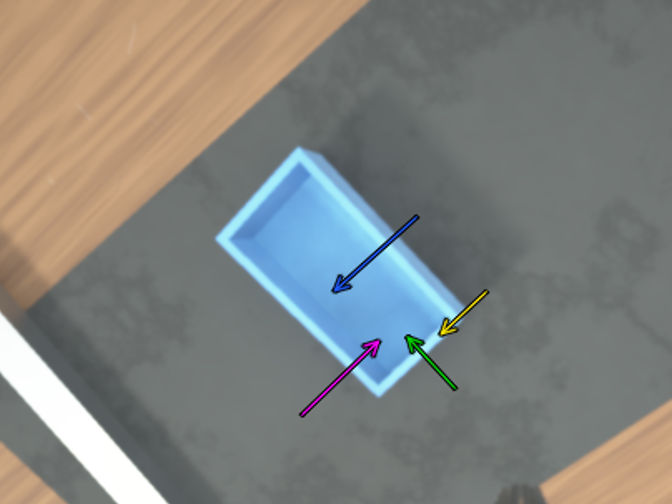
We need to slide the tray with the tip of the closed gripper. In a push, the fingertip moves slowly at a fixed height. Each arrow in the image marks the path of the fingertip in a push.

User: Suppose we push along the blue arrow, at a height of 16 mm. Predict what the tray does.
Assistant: It slides along with almost no turn.
